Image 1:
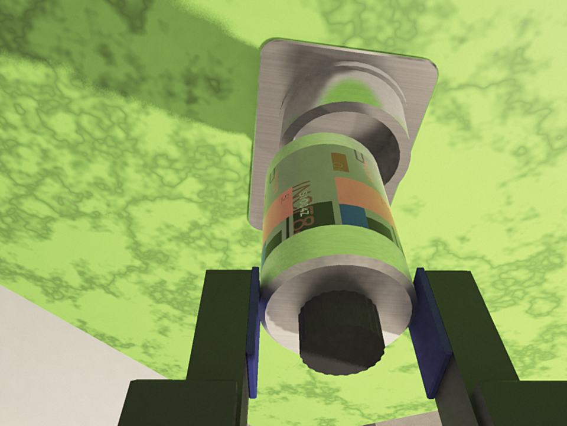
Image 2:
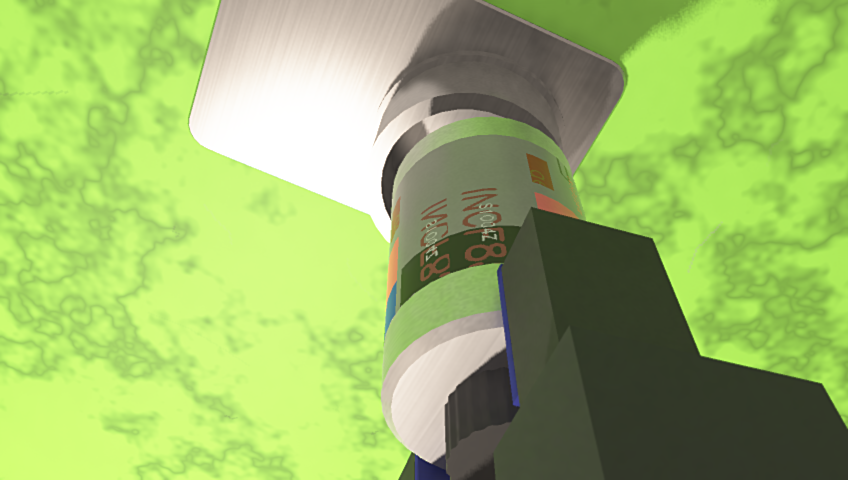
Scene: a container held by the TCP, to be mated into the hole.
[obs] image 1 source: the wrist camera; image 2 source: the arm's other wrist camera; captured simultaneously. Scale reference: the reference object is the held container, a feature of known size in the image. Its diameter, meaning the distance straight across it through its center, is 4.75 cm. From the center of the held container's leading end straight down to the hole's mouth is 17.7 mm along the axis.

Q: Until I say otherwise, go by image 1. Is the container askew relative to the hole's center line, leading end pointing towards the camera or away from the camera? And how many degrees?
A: Away, 5.7 degrees

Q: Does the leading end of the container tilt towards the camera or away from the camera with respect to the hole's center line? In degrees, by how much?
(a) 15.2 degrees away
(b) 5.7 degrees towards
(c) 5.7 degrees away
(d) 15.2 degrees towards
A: c

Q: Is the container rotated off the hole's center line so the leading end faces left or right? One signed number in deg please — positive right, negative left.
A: -5.1

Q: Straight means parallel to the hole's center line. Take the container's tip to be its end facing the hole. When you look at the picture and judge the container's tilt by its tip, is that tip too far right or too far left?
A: The tip is too far left.

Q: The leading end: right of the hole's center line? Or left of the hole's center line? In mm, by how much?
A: Left, 9.4 mm

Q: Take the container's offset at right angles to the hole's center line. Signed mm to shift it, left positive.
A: -9.4 mm

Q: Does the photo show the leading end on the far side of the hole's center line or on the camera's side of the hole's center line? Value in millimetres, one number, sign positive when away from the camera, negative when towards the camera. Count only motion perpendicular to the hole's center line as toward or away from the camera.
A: -2.7

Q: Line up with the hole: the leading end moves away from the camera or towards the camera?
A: Away

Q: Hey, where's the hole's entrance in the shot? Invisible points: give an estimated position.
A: [343, 159]

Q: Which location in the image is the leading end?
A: [321, 180]

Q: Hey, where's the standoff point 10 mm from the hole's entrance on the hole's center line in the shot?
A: [343, 173]

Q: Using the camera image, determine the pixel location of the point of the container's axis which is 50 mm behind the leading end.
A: [331, 264]

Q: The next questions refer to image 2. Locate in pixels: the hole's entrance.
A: [465, 190]

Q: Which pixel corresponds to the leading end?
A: [482, 193]

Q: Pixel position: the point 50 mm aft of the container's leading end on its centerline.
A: [498, 326]

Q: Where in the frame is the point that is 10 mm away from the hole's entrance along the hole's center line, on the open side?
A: [464, 206]

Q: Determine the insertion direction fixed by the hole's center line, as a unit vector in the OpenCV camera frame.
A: [0.08, -0.52, 0.85]

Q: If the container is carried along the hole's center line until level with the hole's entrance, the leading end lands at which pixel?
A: [482, 164]

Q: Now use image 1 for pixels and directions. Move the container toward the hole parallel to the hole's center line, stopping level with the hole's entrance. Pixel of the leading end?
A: [322, 154]
